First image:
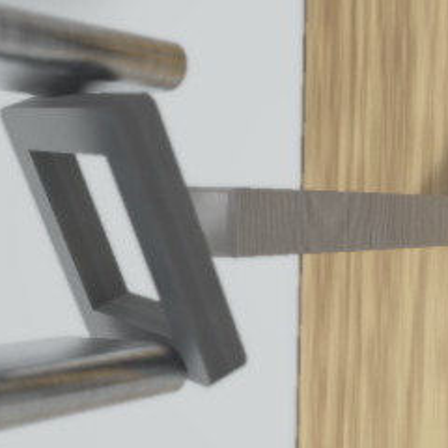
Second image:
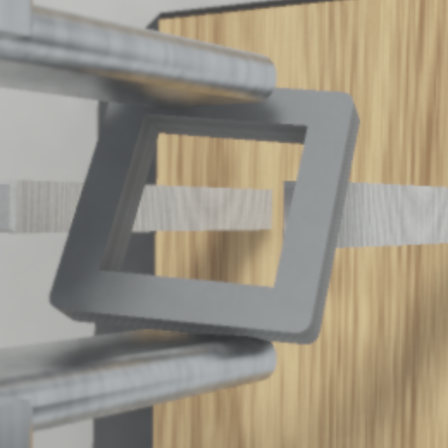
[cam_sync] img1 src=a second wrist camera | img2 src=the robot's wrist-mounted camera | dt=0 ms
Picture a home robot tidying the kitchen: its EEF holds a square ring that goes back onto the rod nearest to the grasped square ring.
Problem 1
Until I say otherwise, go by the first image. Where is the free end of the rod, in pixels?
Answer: (203, 221)
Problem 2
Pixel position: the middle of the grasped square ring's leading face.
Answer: (137, 221)
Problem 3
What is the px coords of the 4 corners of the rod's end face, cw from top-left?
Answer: (181, 192), (227, 192), (226, 251), (180, 249)
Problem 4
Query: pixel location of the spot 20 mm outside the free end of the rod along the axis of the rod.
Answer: (63, 222)
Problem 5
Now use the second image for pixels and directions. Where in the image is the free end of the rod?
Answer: (305, 214)
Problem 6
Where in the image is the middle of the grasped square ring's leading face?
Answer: (219, 213)
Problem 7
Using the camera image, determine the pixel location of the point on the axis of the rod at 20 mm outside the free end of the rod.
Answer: (176, 213)
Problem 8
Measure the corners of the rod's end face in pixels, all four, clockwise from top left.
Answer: (284, 186), (327, 187), (326, 241), (283, 240)
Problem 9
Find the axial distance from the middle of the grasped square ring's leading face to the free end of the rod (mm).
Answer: 12.2 mm
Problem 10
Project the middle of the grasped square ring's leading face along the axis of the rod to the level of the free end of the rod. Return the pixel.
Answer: (293, 214)
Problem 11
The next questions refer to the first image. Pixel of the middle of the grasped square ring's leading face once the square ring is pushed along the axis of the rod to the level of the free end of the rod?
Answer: (216, 221)
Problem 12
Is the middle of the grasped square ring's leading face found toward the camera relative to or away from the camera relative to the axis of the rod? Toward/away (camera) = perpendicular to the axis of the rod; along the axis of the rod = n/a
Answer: toward
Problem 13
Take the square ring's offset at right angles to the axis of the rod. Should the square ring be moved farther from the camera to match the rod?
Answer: Yes
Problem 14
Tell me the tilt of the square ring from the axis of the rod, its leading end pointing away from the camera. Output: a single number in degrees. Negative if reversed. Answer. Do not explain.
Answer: -24
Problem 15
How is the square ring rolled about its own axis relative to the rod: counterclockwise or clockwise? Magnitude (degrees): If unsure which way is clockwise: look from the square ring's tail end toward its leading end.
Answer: counterclockwise, 1°
